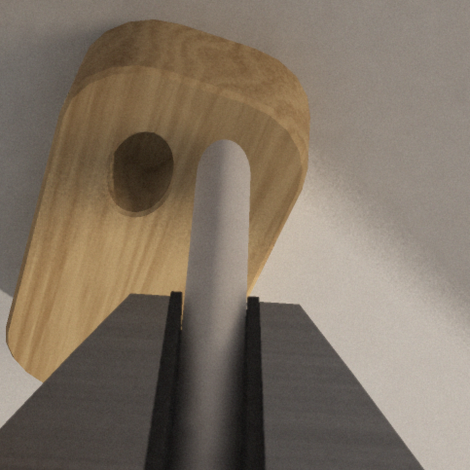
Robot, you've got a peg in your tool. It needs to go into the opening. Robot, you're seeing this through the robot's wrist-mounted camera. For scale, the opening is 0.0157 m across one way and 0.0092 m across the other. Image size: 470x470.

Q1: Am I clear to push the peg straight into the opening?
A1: No. Swing the peg's rear end 4.2° to the left and 2.7° nearer to the camera, pivoting on its tip. Turn it 14.7° clockwise, as seen from its rear end. Move the peg 11 mm to the left and 7 mm further from the camera. Then guide it straight in.
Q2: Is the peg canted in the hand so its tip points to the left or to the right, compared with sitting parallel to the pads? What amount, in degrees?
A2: Right, 0.3°
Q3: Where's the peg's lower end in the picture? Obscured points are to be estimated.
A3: (223, 173)
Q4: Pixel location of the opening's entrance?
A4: (139, 175)
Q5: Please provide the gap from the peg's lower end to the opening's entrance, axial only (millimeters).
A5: 4 mm
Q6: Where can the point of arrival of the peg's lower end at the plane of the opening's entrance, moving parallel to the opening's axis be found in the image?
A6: (226, 156)
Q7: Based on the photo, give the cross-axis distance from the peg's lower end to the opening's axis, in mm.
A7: 13 mm
